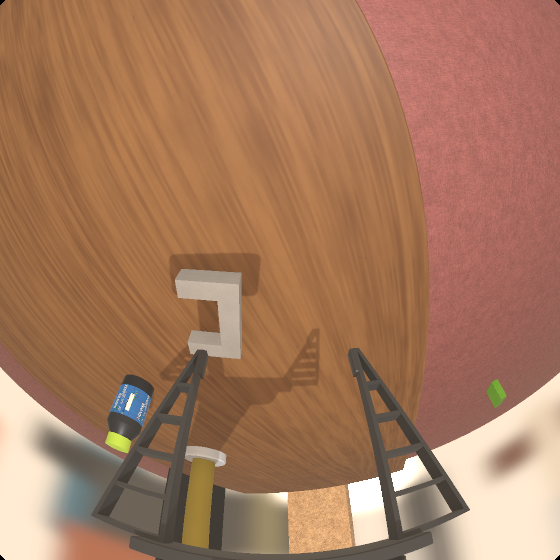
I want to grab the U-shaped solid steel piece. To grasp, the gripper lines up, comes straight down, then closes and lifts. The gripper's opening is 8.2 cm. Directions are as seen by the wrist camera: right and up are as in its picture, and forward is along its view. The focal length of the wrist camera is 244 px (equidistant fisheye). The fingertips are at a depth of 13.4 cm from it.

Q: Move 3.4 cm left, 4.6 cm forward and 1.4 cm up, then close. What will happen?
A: It's held firmly, and lifts cleanly.
